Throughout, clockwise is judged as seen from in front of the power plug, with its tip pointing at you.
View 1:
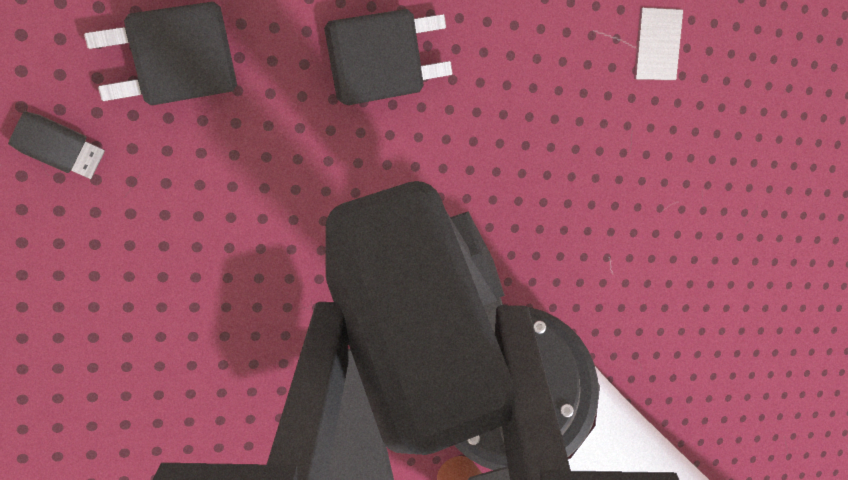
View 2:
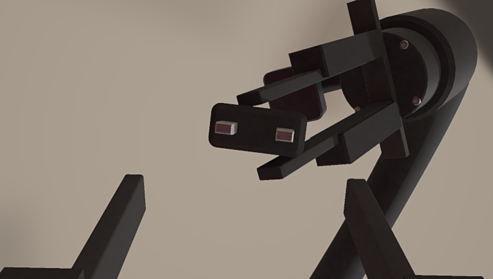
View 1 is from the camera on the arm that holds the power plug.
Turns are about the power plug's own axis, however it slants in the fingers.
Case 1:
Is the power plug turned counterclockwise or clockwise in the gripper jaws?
Clockwise
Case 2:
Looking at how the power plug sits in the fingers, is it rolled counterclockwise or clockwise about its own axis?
Clockwise
